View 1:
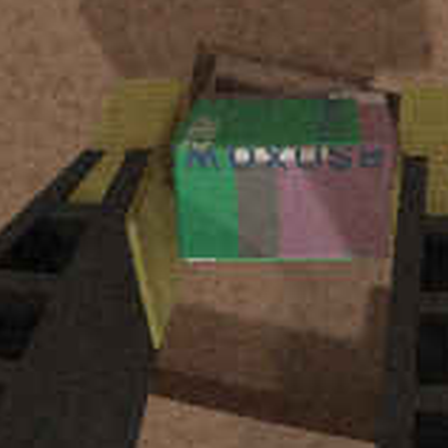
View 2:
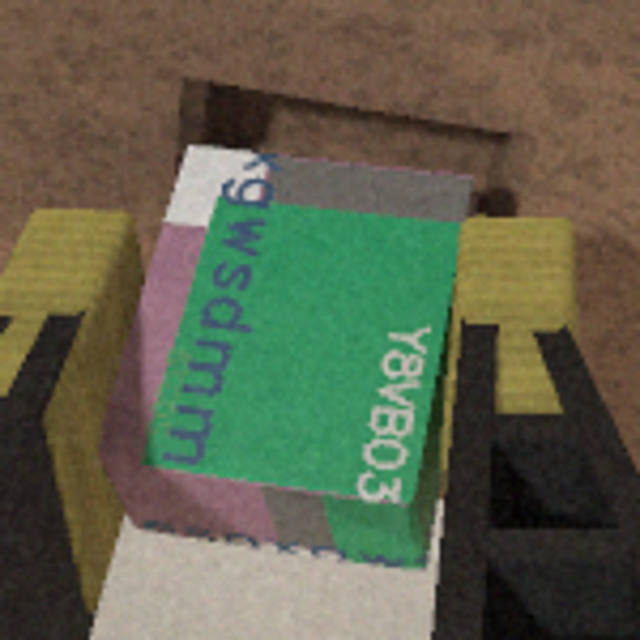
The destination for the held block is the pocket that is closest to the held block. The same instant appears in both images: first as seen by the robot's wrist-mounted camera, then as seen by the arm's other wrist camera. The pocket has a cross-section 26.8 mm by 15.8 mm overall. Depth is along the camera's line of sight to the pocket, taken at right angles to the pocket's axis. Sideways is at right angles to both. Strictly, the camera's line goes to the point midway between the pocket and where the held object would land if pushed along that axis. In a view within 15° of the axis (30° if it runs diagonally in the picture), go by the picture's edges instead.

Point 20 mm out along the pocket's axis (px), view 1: [274, 173]
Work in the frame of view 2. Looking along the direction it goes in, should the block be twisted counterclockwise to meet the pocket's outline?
No.
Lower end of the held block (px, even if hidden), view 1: [294, 140]
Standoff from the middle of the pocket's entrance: 3.1 mm
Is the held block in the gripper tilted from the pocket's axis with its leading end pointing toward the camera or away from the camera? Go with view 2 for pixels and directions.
Toward
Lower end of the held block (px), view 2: [337, 202]
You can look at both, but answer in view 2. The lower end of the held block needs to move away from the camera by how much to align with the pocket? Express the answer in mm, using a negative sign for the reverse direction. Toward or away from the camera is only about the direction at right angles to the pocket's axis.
0.5
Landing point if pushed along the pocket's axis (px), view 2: [342, 175]
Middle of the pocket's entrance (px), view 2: [347, 179]
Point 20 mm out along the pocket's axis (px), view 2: [320, 369]
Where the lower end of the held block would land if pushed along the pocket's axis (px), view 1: [296, 134]
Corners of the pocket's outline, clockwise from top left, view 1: [209, 56], [399, 97], [376, 202], [191, 162]
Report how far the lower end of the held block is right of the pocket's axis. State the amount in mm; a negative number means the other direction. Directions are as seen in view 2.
-0.5
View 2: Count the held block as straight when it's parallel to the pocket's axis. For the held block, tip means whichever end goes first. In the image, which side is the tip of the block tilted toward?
Right
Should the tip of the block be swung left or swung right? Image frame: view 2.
It should be swung left.
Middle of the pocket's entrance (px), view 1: [293, 130]
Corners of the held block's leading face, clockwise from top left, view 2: [196, 145], [468, 173], [474, 256], [219, 228]
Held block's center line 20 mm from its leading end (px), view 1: [289, 178]
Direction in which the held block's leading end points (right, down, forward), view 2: [0.12, -0.72, 0.69]
